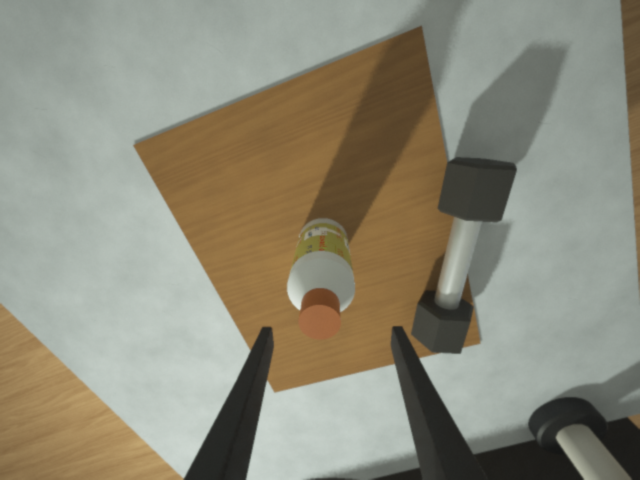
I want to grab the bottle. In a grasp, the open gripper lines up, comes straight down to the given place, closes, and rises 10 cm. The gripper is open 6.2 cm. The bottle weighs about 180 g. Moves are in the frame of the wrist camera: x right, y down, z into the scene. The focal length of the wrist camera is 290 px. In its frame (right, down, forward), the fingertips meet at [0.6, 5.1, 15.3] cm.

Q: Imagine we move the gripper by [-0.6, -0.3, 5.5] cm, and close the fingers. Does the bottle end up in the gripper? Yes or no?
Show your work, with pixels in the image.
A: Open fingertips: [277, 306] and [363, 305]
Their height above the table: 11.7 cm
Way in: clear.
The fingers overlap it by 1.9 cm from their tips.
Width at the pads: 2.7 cm
Once gripped, the pads press on it head-on.
Weight: about 180 g
Center of mass: [322, 266], 0.0 cm horizontally from the middle of where it's gripped
The pads can hold that.
Answer: Yes
